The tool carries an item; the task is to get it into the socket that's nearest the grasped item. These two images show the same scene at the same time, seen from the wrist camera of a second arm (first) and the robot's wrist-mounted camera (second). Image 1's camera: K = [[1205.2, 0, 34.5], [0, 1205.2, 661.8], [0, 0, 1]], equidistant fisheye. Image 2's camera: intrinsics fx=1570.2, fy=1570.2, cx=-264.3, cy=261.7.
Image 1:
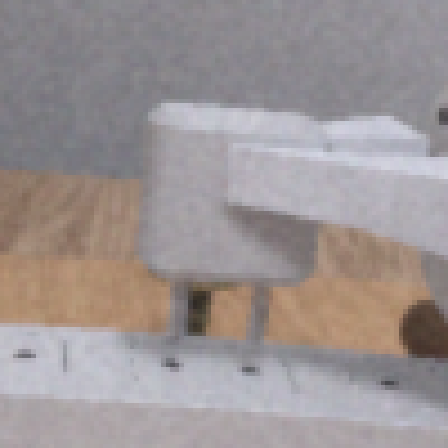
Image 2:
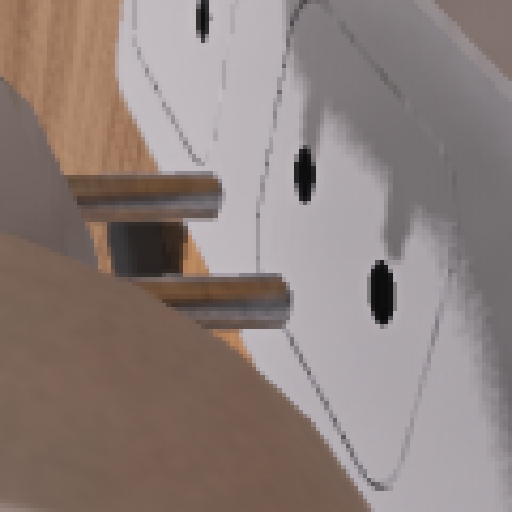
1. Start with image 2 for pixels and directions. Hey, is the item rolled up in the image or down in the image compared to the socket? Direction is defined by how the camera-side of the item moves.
Up

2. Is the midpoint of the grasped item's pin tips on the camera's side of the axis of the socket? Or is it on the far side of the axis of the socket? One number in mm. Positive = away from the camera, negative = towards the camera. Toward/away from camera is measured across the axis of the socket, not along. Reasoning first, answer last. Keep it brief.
Image 2: tip at (249, 244), socket at (340, 230)
Image 1: tip at (215, 339), socket at (211, 367)
Let g be the gap along the axis, d the offset away from image 2's camera, and s the offset downward in image 2
s ≈ 1.0 mm
In image 2 it looks 7.2 mm out along the axis: 0.93 g + 0.35 d = 7.2
In image 1 it looks 0.2 mm across the axis (right is positive): -0.76 d + 0.65 s = 0.2
Solving: g = 7.5 mm, d = 0.6 mm
So: +0.6

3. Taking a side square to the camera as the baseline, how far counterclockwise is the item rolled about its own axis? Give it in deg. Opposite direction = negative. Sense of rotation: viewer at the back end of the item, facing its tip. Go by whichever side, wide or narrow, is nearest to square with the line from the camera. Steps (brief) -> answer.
Across its tip, its midline runs from (245, 266) to (252, 222)
Square to the camera, that would run from (249, 269) to (248, 219)
So it's rolled about 28° clockwise
So: -28
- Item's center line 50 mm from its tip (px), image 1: (239, 130)
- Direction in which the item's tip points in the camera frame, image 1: [-0.05, 0.82, 0.57]
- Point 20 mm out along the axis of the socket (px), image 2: (101, 237)
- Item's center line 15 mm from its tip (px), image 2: (70, 249)
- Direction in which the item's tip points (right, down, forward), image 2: [1.00, -0.03, -0.01]
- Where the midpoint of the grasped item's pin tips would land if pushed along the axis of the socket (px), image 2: (338, 242)
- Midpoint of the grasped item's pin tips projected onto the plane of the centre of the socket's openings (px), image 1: (212, 369)
